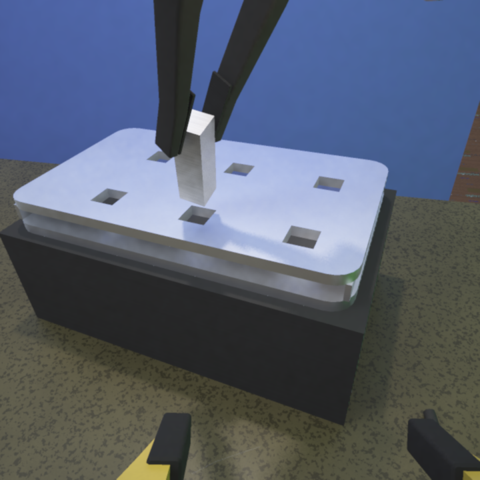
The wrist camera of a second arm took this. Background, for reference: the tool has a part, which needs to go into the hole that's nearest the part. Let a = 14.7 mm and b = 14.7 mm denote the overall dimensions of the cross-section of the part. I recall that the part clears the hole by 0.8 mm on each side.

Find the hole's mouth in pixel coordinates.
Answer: [197, 214]

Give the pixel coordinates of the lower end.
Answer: [198, 193]

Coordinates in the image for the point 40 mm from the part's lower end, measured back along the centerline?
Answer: [193, 133]

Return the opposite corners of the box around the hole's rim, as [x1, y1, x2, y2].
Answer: [177, 205, 216, 225]

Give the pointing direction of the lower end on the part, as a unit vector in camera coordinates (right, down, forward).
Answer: [-0.03, 0.59, 0.81]

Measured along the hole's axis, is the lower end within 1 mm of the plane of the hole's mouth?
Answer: no

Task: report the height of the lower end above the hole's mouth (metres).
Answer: 0.014 m

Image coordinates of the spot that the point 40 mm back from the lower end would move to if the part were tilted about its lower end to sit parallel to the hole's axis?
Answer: [190, 120]

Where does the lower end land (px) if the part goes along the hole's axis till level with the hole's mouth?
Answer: [200, 215]

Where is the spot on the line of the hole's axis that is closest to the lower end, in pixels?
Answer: [194, 192]

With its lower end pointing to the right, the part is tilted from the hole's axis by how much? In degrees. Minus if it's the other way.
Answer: -0.8

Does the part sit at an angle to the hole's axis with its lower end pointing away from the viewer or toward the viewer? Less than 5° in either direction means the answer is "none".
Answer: away

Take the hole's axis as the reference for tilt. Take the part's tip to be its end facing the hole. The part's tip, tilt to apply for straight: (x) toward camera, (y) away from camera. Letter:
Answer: x

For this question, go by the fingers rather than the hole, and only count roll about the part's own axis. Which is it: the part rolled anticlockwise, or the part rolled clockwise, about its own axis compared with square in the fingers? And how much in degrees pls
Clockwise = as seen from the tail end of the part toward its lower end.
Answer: anticlockwise, 22.7°

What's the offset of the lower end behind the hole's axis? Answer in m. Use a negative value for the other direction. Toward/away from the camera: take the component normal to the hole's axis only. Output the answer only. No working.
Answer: -0.001

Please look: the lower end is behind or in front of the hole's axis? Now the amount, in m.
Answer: in front, 0.001 m
